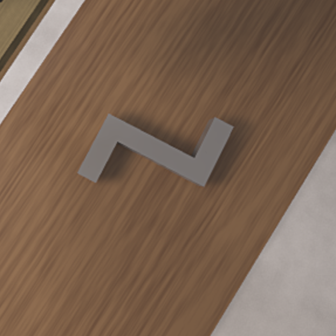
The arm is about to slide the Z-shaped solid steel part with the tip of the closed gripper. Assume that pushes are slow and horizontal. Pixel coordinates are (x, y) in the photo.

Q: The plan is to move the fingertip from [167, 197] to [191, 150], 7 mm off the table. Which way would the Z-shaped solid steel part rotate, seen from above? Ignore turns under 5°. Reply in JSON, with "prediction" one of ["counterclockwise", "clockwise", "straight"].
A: {"prediction": "counterclockwise"}
